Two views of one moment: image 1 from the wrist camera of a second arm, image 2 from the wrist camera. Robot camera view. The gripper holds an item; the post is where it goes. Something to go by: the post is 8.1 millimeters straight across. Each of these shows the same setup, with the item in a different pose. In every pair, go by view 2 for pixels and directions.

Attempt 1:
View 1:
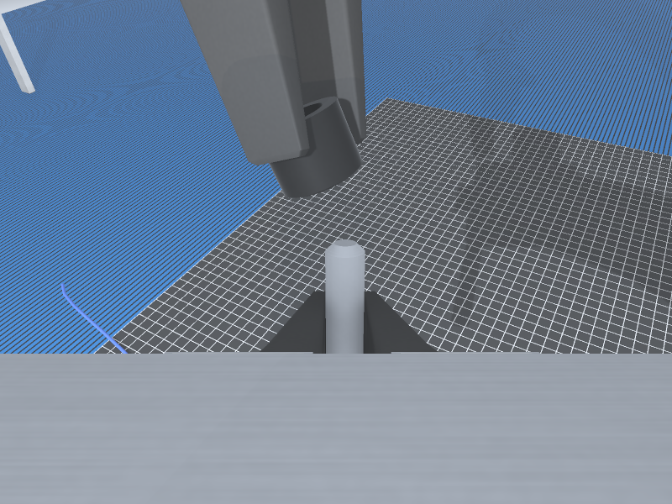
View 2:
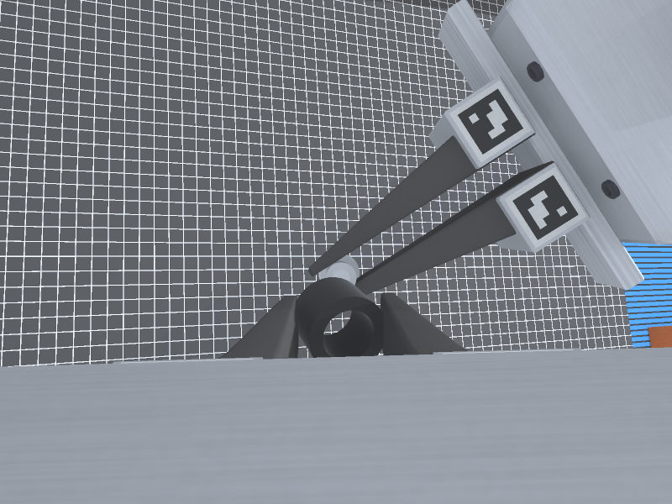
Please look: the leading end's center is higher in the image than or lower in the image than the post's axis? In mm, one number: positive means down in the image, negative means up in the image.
7.4
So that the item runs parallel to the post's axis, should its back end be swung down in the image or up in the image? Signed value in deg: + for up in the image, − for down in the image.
15
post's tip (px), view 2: (341, 278)
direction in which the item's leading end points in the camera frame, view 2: [-0.32, -0.26, 0.91]

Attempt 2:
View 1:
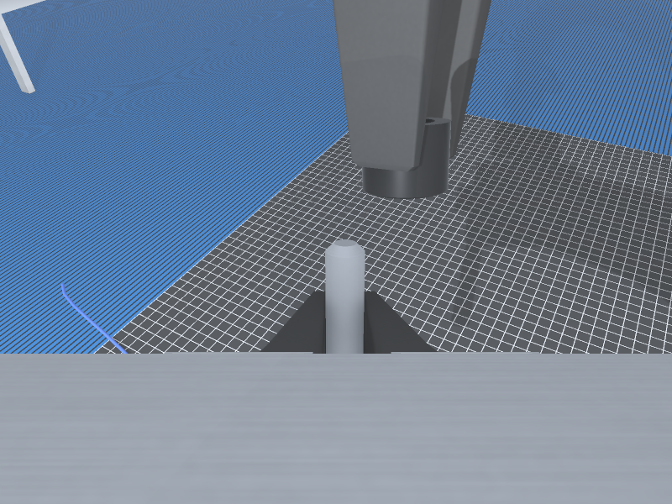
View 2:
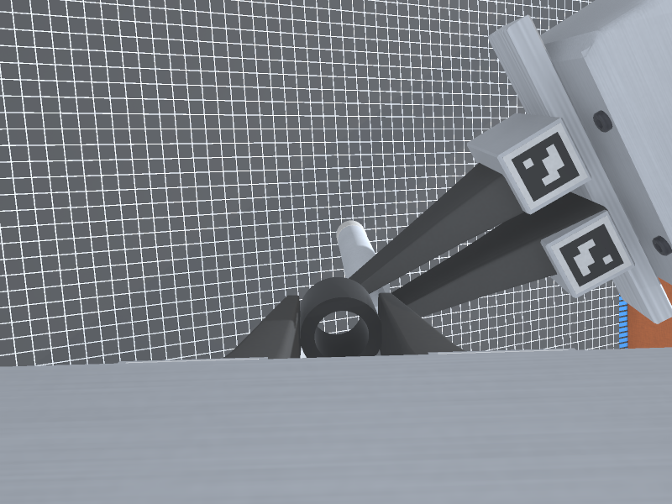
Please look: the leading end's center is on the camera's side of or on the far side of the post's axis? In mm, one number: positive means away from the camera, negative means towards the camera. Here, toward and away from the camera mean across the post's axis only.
-9.6
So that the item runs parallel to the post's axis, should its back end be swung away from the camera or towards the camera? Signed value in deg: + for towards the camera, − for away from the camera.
1
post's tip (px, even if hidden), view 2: (381, 323)
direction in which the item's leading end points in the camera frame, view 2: [-0.08, -0.26, 0.96]

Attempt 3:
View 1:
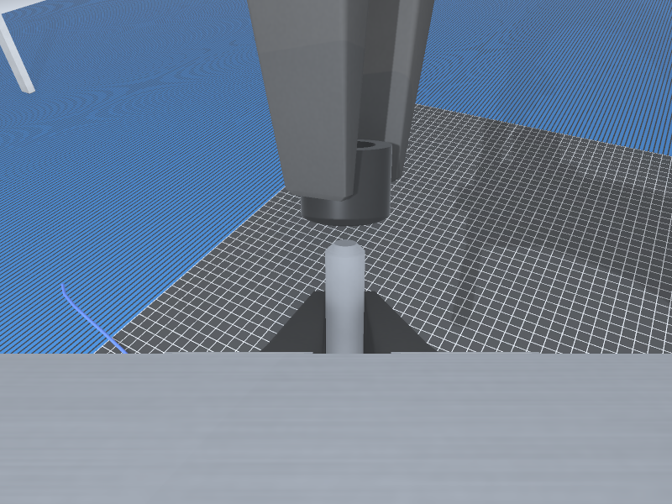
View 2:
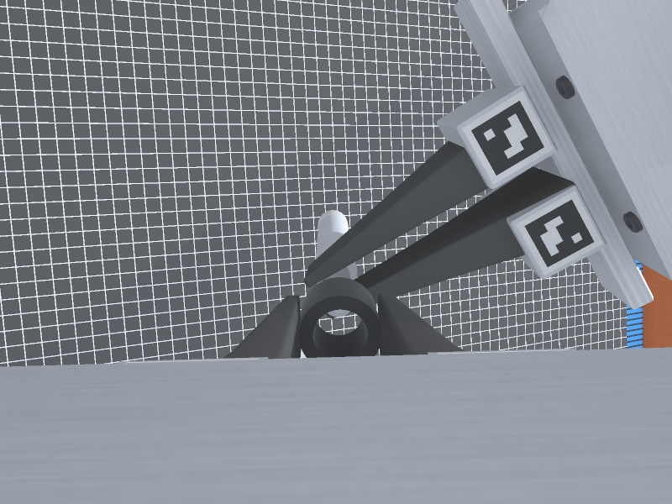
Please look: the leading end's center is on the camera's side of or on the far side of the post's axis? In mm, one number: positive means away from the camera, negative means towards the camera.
0.0
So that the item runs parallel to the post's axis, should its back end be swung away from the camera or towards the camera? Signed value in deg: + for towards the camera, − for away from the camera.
0
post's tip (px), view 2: (338, 304)
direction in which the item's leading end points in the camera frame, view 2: [-0.02, -0.24, 0.97]
